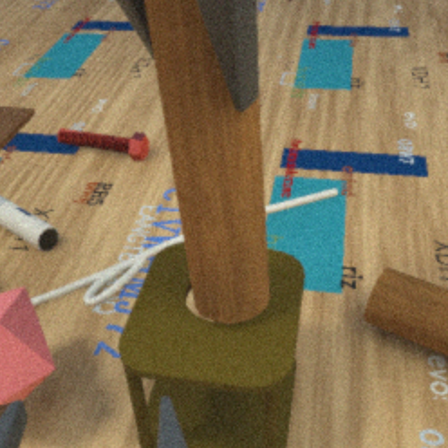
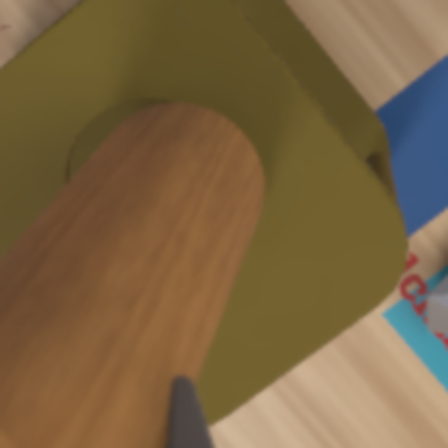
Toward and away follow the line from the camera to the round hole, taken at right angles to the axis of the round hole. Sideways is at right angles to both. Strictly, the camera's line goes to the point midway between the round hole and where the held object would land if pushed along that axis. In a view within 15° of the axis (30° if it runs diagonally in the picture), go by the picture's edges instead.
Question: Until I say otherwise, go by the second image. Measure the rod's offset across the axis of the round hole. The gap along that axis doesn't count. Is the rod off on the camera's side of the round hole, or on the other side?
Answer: the camera's side

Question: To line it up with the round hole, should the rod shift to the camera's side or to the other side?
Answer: the other side

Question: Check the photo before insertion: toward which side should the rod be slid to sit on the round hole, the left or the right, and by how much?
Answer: The left, 4.2 mm

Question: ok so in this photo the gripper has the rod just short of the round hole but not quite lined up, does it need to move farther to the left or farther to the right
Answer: farther to the left

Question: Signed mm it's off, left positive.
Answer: -4.2 mm

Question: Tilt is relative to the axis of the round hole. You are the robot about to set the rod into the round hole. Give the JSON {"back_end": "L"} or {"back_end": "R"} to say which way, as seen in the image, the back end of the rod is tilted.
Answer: {"back_end": "L"}

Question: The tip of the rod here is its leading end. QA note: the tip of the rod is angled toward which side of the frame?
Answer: Right

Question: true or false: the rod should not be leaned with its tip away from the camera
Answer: false

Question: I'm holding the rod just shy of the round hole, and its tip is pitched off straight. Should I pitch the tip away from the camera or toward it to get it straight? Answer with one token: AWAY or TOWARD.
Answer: AWAY

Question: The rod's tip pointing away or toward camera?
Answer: toward
